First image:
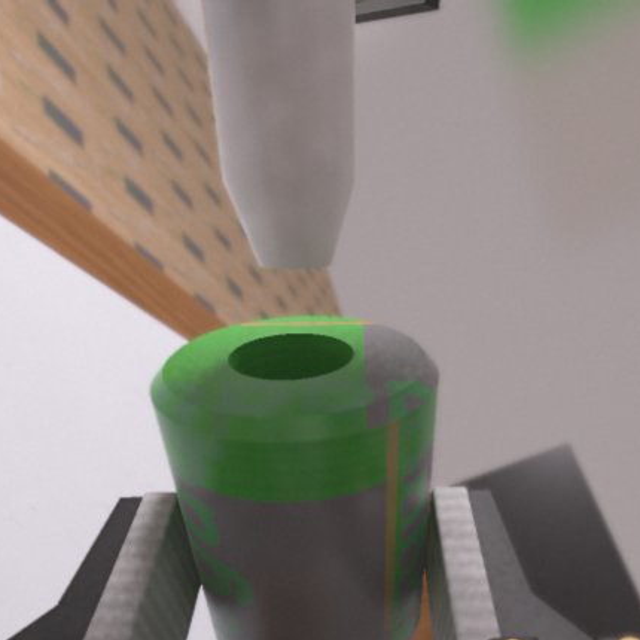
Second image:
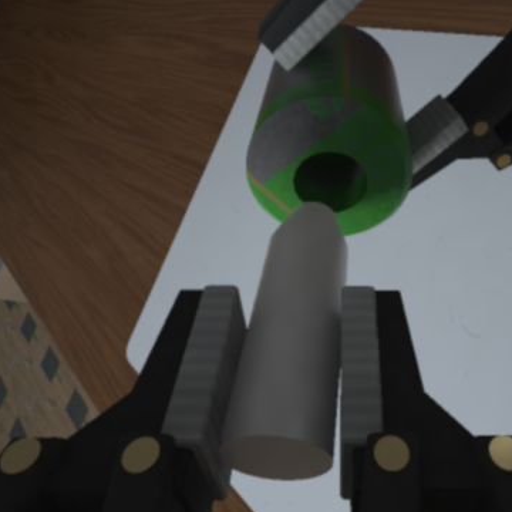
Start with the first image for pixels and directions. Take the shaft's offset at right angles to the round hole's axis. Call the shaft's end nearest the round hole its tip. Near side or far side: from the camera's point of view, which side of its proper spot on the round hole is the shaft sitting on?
Far side
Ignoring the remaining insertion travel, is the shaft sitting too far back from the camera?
Yes.
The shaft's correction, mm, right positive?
-1.8 mm
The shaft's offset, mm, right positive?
1.8 mm
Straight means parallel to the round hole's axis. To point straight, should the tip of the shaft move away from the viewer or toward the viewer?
away
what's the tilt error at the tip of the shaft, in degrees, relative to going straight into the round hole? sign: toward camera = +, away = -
+3.9°
